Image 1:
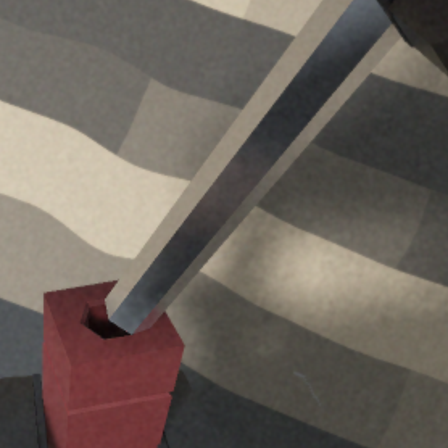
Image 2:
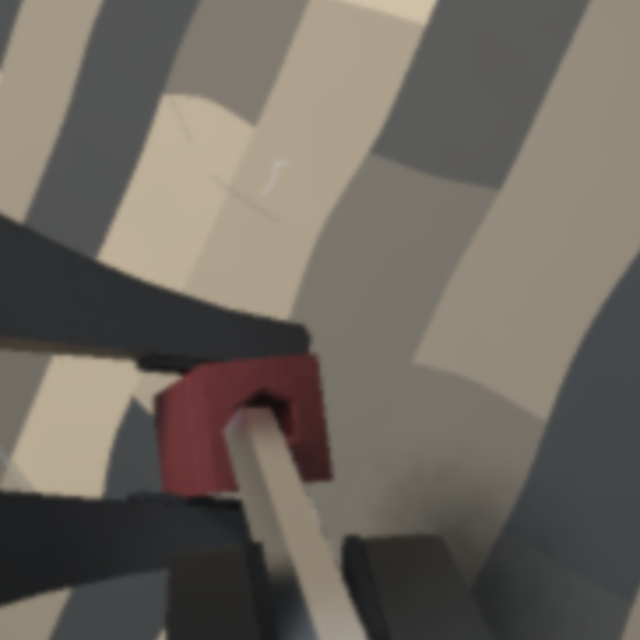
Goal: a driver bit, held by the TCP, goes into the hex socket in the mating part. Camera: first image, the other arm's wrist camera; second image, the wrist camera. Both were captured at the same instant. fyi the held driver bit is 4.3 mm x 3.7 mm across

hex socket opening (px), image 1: [110, 317]
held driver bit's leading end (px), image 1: [125, 315]
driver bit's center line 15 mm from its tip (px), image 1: [237, 174]
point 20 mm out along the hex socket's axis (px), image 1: [136, 96]
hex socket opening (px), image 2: [267, 422]
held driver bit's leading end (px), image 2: [252, 431]
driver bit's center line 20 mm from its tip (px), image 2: [287, 531]
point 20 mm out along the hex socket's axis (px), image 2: [347, 395]
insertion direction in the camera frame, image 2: [-0.04, 0.10, 0.99]
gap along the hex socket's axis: 1.6 mm
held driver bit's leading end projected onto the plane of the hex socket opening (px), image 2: [247, 432]
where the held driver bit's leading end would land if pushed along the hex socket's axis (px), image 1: [123, 329]
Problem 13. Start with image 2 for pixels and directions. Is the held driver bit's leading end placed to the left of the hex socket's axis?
yes
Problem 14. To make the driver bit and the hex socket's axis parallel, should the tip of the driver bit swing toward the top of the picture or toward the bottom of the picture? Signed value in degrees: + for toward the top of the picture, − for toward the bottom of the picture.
-21
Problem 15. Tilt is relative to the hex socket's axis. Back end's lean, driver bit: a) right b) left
b
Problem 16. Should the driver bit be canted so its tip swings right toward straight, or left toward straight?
Left
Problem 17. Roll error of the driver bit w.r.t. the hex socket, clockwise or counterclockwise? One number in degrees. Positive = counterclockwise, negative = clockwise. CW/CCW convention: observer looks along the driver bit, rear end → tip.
21
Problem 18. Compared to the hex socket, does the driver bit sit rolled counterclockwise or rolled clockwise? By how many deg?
21 degrees counterclockwise
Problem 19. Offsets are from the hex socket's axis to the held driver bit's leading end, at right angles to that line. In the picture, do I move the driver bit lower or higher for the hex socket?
Move it higher in the picture.
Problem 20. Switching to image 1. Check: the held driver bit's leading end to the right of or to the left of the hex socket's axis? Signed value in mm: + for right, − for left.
1.2
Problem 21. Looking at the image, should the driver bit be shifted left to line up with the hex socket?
Yes
